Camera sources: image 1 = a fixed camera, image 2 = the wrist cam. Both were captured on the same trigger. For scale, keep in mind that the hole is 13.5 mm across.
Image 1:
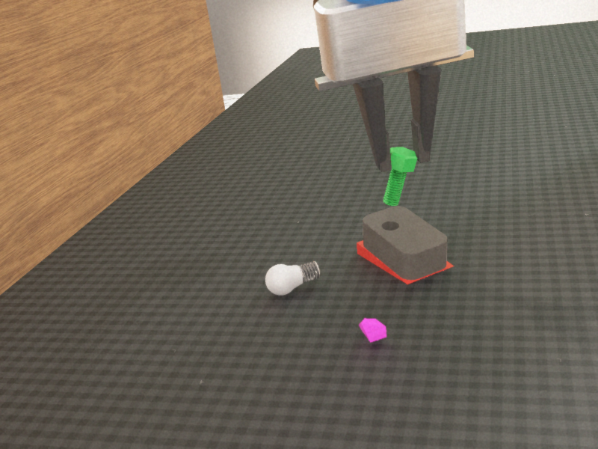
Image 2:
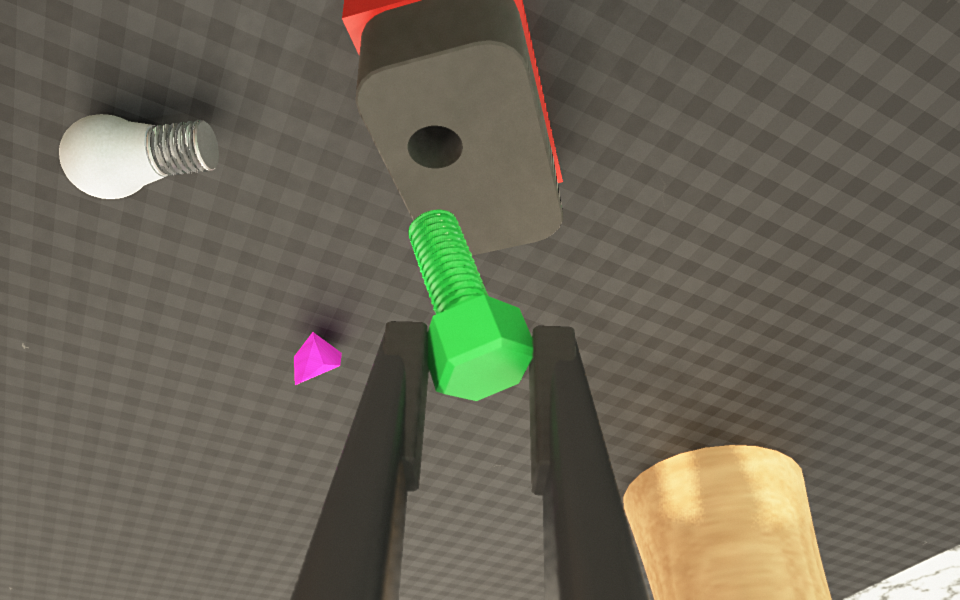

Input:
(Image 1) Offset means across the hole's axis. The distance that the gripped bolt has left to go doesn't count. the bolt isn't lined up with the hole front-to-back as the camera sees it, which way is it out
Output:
forward, toward the camera
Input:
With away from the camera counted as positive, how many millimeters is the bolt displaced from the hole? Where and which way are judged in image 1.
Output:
-4.2 mm
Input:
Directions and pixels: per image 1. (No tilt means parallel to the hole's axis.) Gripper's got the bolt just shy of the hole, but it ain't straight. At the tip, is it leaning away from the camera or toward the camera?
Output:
Toward
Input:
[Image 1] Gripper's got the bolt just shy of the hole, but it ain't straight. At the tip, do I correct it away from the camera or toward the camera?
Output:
Away
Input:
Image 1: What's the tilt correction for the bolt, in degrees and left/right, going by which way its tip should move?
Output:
14° right
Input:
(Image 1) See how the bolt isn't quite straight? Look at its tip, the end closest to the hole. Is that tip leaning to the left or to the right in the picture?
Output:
Left
